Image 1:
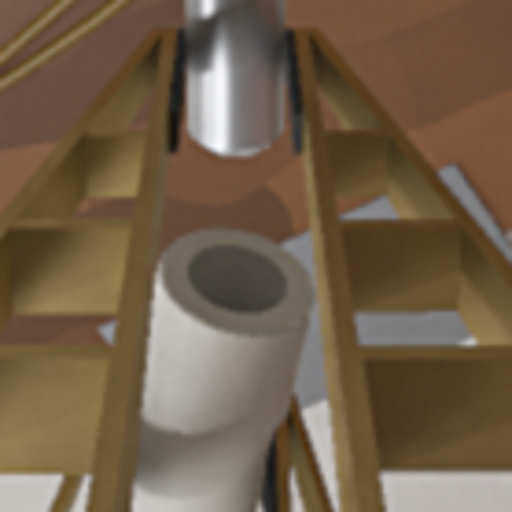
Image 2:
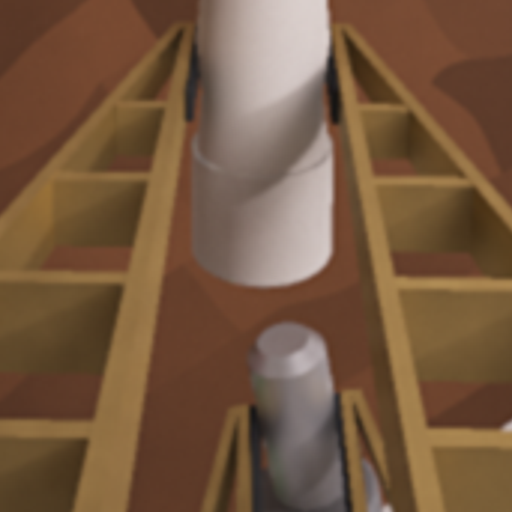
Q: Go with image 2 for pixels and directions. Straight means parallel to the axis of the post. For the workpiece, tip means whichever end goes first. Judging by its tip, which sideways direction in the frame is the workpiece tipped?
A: Left
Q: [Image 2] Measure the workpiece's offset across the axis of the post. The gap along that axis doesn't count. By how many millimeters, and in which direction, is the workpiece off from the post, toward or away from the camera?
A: 3.2 mm toward the camera
